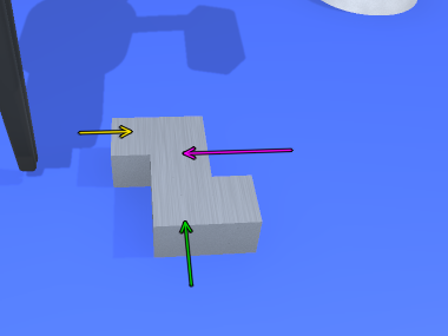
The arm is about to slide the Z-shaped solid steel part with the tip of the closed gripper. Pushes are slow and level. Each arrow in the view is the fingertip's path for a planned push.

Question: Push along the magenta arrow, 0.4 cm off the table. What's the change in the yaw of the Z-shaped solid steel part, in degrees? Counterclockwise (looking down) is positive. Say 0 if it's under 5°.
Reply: 16
